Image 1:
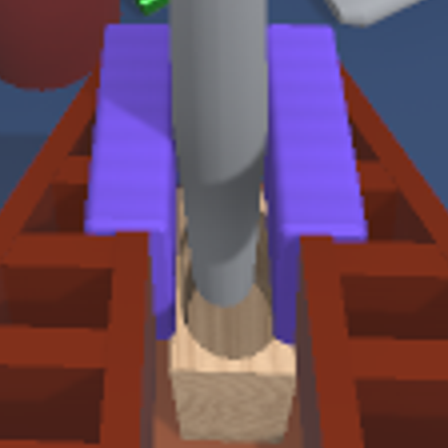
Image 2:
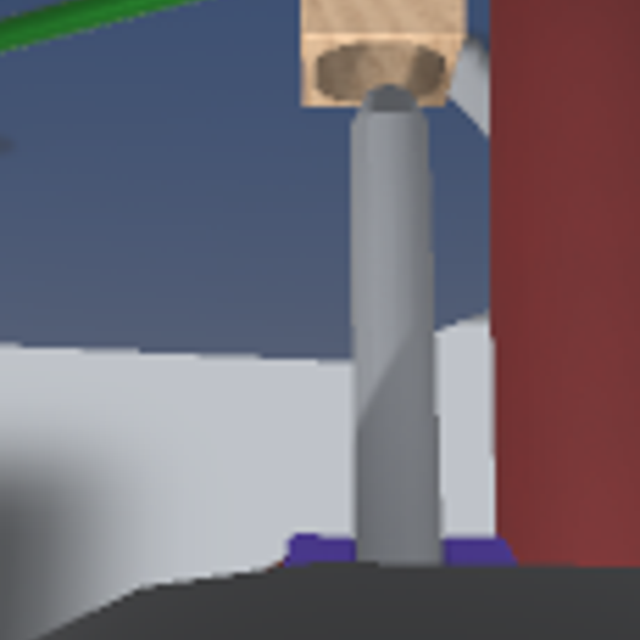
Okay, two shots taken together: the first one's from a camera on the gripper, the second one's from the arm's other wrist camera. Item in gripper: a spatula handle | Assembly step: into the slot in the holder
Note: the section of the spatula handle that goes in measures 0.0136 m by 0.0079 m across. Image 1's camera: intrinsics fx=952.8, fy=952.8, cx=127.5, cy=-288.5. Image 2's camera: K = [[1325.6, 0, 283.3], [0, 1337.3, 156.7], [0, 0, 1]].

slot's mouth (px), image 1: (230, 274)
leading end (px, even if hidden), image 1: (222, 253)
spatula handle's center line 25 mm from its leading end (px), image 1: (221, 201)
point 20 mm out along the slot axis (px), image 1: (231, 222)
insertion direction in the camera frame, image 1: [0.07, 0.71, 0.70]
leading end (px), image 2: (387, 100)
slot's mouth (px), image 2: (378, 74)
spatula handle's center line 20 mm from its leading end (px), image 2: (391, 286)
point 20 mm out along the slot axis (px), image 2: (380, 264)
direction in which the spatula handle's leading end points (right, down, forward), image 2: [0.01, -0.93, 0.36]
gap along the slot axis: 2 mm
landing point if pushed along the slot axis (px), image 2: (387, 80)
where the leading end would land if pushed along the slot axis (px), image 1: (222, 258)
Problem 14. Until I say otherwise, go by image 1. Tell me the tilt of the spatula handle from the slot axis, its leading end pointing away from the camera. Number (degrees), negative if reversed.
4
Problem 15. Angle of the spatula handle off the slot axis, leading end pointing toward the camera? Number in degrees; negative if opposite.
-4
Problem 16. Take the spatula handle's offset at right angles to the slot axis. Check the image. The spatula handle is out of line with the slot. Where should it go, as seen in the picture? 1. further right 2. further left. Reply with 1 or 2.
1
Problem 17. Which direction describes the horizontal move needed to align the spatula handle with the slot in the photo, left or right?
Right
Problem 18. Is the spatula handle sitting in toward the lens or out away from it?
out
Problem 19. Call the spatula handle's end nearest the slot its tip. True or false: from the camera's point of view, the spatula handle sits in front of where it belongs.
False
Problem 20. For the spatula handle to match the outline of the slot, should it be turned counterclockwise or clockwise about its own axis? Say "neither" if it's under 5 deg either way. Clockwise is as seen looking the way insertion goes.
neither
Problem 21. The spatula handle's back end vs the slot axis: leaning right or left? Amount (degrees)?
0 deg
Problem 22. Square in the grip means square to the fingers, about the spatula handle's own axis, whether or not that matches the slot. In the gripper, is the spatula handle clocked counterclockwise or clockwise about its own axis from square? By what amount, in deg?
0 deg
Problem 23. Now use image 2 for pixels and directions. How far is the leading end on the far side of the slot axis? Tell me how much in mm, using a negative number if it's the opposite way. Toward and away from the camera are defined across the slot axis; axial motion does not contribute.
2
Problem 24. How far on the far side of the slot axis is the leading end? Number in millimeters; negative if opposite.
2
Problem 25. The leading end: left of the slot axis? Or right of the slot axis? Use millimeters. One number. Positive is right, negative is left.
1
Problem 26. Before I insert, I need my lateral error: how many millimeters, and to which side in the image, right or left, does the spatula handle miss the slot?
1 mm, right
